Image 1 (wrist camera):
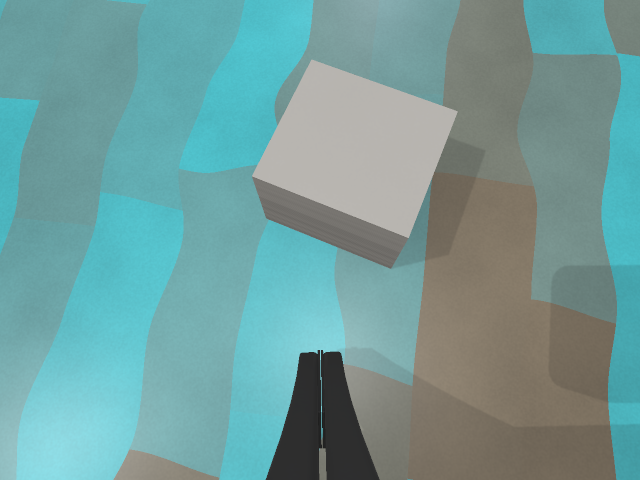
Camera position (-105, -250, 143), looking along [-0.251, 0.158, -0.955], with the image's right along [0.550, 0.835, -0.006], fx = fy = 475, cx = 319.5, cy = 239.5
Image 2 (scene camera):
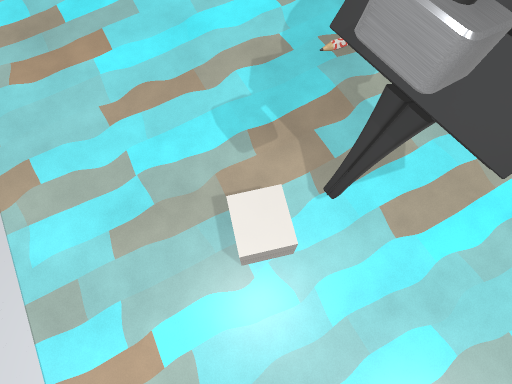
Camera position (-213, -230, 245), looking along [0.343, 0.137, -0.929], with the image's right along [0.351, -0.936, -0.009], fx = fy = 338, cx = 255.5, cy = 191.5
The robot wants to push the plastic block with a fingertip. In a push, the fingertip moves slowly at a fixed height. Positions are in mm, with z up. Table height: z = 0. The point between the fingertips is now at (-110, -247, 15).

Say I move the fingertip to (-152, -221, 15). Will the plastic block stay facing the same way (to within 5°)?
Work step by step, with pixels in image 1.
The push goes from (320, 365) to (315, 190).
In image 1, it goes mostly up.
The center of mass is at (353, 169).
The push's line passes left of the center of mass.
Pushing up, left of the center of mass, turns it clockwise.
Answer: No

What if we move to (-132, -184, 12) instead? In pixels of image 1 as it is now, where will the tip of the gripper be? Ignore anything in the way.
(456, 184)

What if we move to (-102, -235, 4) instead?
(373, 369)
